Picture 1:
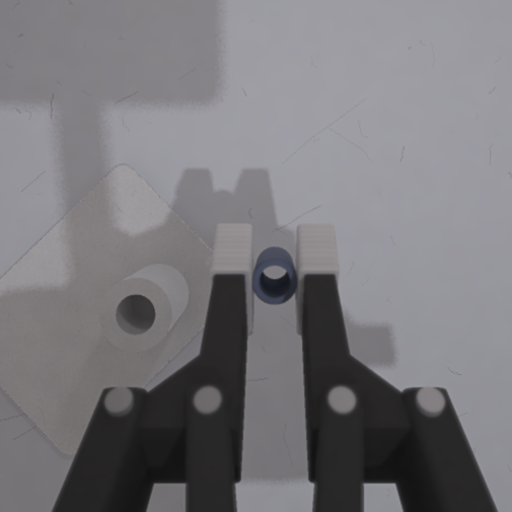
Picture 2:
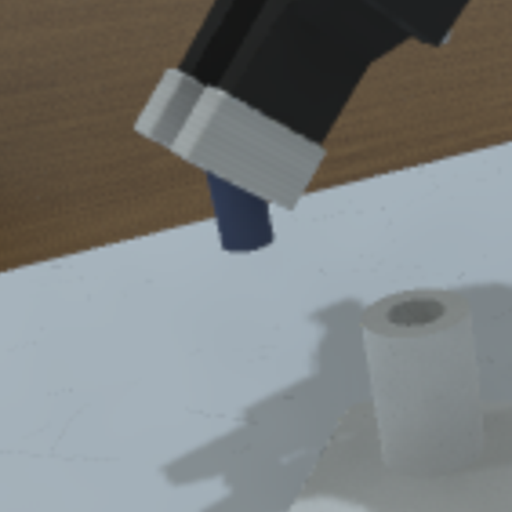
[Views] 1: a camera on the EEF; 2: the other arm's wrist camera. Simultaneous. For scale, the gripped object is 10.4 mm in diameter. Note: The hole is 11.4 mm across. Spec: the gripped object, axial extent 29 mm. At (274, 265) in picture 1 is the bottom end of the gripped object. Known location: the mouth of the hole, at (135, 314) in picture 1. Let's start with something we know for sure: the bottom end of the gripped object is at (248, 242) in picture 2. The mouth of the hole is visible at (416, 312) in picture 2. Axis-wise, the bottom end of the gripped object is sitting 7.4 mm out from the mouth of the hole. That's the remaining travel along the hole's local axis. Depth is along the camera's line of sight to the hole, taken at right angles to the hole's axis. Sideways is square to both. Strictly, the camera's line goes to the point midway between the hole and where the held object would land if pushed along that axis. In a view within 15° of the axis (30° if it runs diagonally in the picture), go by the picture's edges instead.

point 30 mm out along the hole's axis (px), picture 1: (104, 342)
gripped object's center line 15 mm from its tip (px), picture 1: (274, 273)
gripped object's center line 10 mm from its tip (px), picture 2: (239, 197)
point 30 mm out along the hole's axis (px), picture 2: (396, 167)
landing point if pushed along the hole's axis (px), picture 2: (254, 274)
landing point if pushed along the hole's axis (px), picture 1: (274, 262)
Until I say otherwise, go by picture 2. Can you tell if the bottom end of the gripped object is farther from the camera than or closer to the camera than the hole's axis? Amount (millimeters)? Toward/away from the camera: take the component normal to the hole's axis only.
30.6 mm farther
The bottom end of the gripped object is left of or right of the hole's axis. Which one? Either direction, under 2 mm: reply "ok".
left
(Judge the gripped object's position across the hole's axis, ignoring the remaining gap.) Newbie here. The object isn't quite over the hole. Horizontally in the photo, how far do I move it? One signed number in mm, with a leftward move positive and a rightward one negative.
-29.6 mm
